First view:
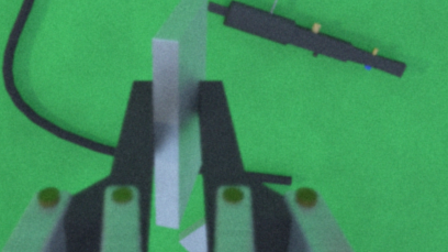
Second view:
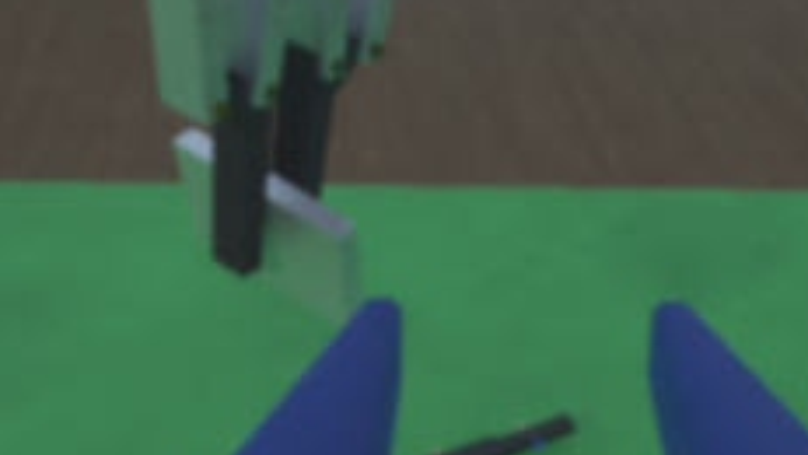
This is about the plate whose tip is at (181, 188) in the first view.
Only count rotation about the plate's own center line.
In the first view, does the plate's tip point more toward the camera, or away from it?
away

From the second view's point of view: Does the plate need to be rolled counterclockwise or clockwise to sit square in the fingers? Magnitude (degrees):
15 degrees clockwise

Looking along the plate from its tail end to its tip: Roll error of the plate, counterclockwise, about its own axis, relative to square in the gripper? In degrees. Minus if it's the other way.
-15

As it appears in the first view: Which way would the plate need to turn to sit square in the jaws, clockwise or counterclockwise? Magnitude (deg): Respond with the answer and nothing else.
15 degrees counterclockwise

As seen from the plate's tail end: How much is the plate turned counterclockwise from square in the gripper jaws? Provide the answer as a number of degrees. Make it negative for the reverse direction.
-15
